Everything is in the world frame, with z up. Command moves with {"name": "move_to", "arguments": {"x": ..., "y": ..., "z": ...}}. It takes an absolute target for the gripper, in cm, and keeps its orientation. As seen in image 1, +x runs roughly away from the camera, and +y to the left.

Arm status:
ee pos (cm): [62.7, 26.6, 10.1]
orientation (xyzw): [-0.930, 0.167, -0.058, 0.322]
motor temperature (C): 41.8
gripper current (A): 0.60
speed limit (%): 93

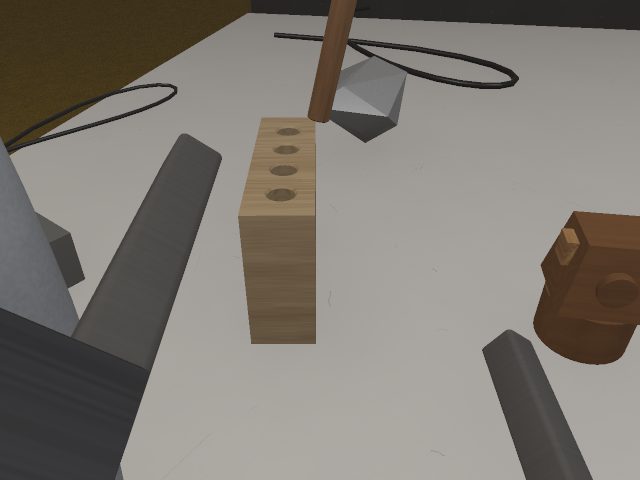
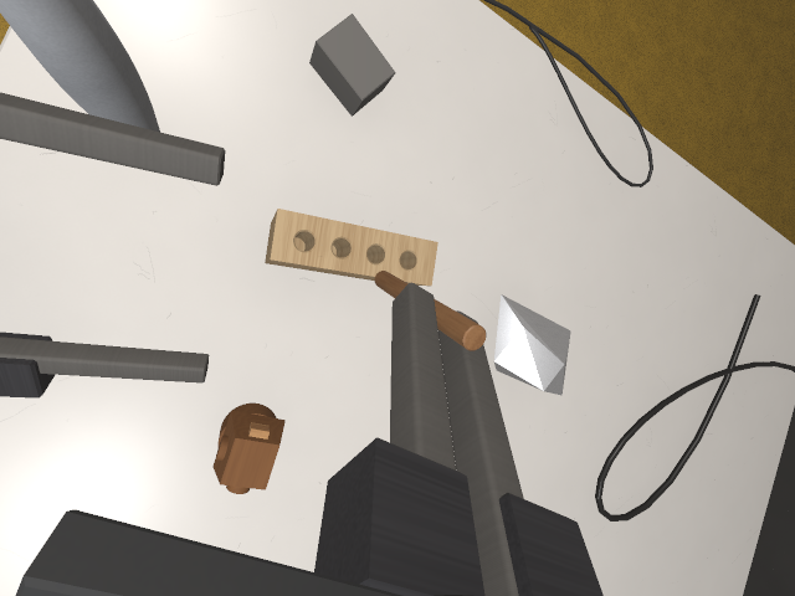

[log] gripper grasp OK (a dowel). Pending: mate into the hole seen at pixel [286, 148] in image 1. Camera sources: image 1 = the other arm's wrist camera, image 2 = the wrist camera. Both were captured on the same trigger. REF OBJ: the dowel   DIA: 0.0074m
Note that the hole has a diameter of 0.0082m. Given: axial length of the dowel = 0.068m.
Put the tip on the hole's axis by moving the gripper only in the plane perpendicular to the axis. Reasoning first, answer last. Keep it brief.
Now at [62.7, 26.6, 10.1]
Move by [-0.1, 1.1, 0.0]
x: 62.7 - 0.1 = 62.6
y: 26.6 + 1.1 = 27.7
z: 10.1 + 0.0 = 10.1
Final answer: {"name": "move_to", "arguments": {"x": 62.6, "y": 27.7, "z": 10.1}}
